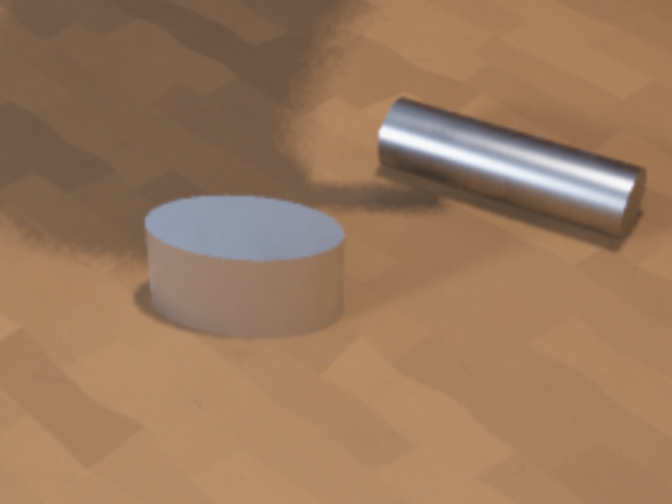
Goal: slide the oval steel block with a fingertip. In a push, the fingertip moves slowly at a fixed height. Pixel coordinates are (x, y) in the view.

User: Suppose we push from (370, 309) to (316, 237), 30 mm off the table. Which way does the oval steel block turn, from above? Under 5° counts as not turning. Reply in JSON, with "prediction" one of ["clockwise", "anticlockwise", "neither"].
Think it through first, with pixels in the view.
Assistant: In the view, it goes mostly up.
The center of mass is at (245, 266). Projected to the push's height, it's at (244, 243).
The push's line passes right of the center of mass.
Pushing up, right of the center of mass, turns it counterclockwise.
Answer: {"prediction": "anticlockwise"}
